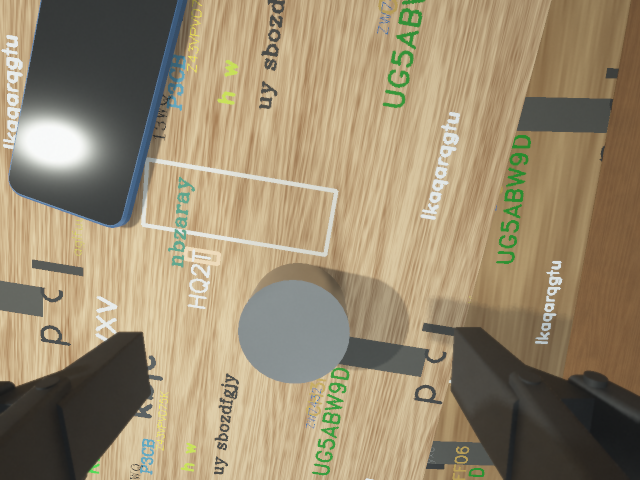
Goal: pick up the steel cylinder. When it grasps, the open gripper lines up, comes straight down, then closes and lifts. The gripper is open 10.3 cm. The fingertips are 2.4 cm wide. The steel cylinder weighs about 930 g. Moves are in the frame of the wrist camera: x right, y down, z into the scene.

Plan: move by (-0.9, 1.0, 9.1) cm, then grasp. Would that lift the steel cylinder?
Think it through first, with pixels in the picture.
Open fingertips: (208, 325) and (379, 323)
Their height above the table: 2.8 cm
Way in: clear.
The fingers overlap it by 0.9 cm from their tips.
Width at the pads: 6.4 cm
Once gripped, the pads press on it head-on.
Weight: about 930 g
Center of mass: (296, 320), 0.1 cm horizontally from the middle of where it's gripped
The pads can hold that.
Answer: Yes

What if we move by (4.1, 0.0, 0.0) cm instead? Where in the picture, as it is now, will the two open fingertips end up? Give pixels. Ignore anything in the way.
(267, 363) and (574, 360)

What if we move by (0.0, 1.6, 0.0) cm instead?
(146, 411) and (451, 408)

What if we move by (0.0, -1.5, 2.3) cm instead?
(175, 307) and (430, 303)

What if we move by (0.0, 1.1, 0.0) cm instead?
(147, 394) and (451, 391)

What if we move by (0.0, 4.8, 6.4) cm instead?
(208, 410) and (405, 408)

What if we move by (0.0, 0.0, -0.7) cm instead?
(136, 371) and (460, 367)

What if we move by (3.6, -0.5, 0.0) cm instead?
(253, 350) and (561, 346)

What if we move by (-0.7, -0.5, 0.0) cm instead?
(126, 350) and (430, 346)
